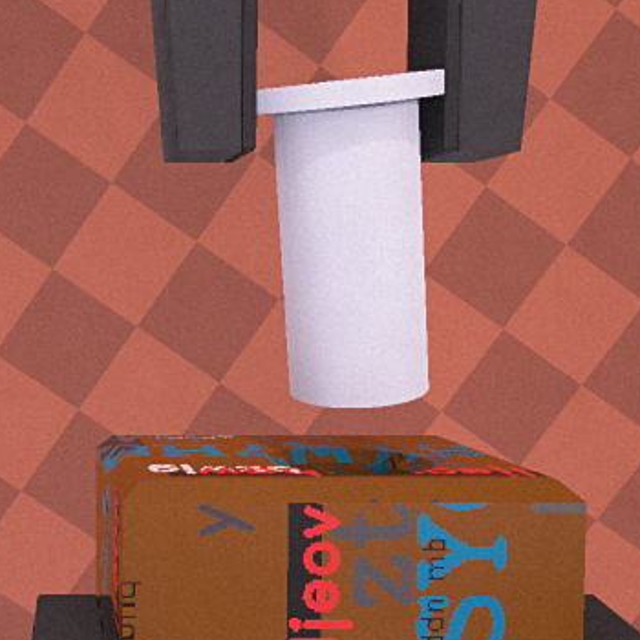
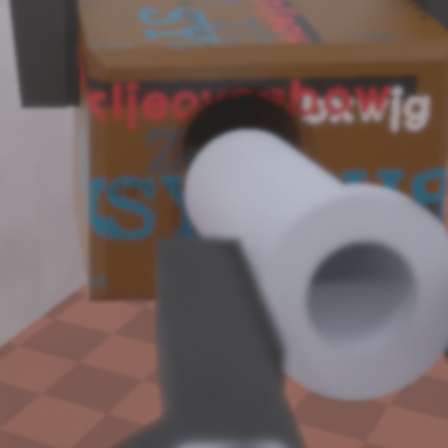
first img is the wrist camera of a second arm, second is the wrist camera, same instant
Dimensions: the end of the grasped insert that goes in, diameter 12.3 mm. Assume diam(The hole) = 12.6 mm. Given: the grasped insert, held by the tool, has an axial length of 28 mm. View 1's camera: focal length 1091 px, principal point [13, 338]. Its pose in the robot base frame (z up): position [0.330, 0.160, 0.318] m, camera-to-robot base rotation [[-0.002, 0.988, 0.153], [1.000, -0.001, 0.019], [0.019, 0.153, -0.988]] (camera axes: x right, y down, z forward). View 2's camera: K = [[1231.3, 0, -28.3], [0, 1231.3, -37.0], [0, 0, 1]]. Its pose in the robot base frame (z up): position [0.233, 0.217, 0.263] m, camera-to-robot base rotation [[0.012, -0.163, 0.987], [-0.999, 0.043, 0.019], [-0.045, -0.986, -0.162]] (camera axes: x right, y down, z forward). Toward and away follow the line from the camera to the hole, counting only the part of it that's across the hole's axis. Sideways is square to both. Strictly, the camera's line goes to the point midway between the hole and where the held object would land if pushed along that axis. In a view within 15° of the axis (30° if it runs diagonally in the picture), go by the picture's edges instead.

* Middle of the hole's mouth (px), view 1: [347, 460]
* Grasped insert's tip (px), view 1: [357, 389]
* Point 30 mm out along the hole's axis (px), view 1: [353, 132]
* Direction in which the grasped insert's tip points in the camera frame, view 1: [0.11, 0.97, 0.20]
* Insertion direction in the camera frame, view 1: [0.00, 1.00, 0.05]
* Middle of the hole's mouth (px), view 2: [243, 153]
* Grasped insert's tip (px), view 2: [245, 190]
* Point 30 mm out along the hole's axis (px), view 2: [320, 305]
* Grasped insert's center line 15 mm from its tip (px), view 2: [300, 240]
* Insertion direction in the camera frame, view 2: [0.01, -0.26, 0.96]
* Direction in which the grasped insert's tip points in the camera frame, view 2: [-0.10, -0.11, 0.99]
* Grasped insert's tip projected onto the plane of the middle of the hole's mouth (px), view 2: [232, 163]
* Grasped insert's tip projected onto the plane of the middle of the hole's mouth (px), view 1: [356, 458]
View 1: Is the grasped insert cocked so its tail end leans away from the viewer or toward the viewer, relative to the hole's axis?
Toward
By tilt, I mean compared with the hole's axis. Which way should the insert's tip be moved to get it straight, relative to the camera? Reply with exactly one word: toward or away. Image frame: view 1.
toward
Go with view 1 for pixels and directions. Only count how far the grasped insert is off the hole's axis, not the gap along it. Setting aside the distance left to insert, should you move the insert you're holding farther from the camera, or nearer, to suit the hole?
Nearer
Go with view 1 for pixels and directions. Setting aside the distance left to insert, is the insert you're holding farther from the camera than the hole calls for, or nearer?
Farther
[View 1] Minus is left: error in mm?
0.8 mm
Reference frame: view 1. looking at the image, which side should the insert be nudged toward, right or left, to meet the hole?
left
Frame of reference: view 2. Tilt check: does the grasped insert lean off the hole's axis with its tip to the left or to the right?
Left
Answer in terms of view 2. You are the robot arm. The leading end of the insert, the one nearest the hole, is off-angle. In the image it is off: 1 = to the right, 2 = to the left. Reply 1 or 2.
2
